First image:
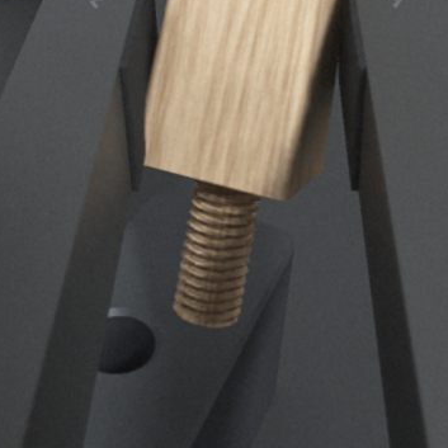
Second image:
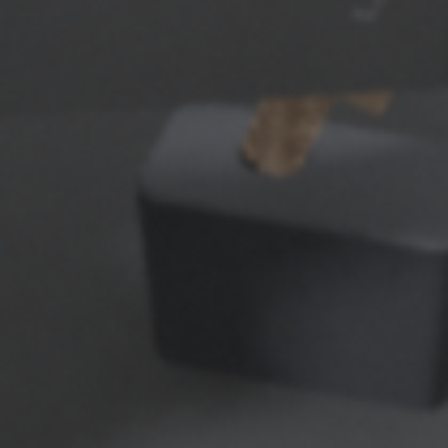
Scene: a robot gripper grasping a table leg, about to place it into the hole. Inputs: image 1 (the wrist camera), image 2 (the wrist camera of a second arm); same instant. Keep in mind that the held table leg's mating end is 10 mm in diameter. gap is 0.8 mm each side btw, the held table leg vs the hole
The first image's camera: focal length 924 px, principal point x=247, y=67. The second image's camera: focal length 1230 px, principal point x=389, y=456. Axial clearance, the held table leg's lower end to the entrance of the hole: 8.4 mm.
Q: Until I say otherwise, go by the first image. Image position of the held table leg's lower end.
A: x=205, y=313
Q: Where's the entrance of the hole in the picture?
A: x=118, y=339
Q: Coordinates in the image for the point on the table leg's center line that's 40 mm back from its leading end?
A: x=252, y=46
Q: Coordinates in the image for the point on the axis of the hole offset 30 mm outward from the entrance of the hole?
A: x=118, y=183
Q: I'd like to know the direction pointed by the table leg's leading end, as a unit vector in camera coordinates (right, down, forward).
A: [-0.17, 0.97, 0.15]
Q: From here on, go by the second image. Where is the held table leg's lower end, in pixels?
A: x=271, y=155
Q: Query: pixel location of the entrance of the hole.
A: x=275, y=151
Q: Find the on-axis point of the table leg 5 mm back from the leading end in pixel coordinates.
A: x=282, y=131
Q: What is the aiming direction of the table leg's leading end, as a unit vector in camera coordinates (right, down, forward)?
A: [-0.43, 0.57, 0.70]
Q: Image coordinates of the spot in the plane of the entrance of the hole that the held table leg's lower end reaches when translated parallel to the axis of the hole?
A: x=272, y=198
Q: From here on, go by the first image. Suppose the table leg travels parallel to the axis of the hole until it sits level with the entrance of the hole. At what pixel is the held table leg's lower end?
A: x=203, y=353
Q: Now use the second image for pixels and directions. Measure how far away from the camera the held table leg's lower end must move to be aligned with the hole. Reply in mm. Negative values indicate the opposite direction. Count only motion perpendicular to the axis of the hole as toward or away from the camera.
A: 13.2
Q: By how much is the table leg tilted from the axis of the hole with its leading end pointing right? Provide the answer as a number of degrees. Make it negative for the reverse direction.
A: -22
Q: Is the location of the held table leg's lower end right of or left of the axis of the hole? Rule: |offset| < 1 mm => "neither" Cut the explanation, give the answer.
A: neither
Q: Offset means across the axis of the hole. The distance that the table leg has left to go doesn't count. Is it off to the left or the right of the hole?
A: left
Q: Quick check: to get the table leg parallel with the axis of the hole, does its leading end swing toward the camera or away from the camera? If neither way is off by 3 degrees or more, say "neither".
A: Toward
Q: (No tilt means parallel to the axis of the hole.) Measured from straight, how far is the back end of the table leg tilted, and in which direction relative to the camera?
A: 4°, toward the camera
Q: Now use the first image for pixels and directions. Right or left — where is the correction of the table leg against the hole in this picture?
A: Left
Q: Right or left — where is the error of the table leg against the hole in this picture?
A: Right
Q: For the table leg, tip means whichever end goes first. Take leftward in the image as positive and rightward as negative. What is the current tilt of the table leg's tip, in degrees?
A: 7°
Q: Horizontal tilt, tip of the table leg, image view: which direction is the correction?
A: Right
